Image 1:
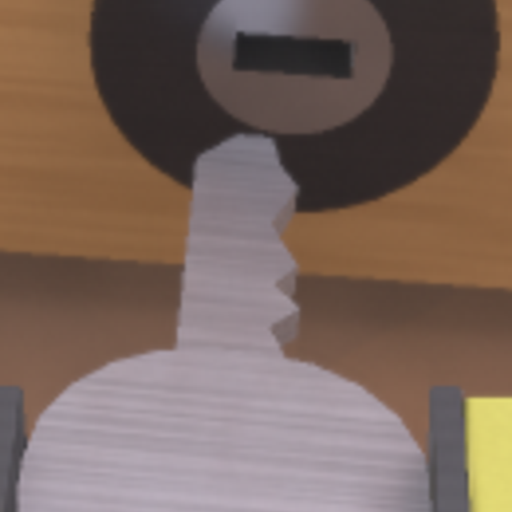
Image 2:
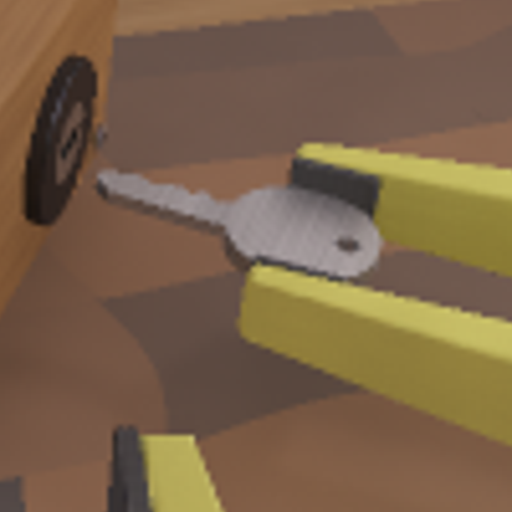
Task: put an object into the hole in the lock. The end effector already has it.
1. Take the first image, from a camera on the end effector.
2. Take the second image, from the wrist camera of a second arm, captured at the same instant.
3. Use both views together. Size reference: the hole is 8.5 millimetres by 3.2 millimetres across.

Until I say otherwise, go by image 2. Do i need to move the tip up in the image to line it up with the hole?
Yes
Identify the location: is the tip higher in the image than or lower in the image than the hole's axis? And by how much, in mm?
Lower, 4.7 mm
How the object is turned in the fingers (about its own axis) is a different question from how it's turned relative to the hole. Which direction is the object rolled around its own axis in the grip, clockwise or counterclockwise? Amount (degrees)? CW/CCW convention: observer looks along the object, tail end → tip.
Clockwise, 6.1 deg
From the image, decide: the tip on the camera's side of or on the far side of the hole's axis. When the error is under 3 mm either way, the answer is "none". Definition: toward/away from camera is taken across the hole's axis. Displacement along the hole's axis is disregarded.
none
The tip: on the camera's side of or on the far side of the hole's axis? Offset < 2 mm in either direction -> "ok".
ok
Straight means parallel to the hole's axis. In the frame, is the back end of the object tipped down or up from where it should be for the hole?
down
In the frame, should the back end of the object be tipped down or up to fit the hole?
up
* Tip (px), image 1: x=253, y=150
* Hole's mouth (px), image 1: x=294, y=55
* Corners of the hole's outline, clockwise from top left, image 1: x=236, y=31, x=356, y=41, x=351, y=78, x=232, y=69
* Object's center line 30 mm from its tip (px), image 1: x=229, y=463
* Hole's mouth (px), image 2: x=69, y=143
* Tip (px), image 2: x=98, y=179
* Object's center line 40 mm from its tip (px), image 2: x=337, y=251
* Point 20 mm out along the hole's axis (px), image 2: x=186, y=173
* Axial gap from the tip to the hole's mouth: 6.1 mm
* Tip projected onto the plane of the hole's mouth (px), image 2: x=63, y=170
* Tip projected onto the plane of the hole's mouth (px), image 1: x=255, y=98
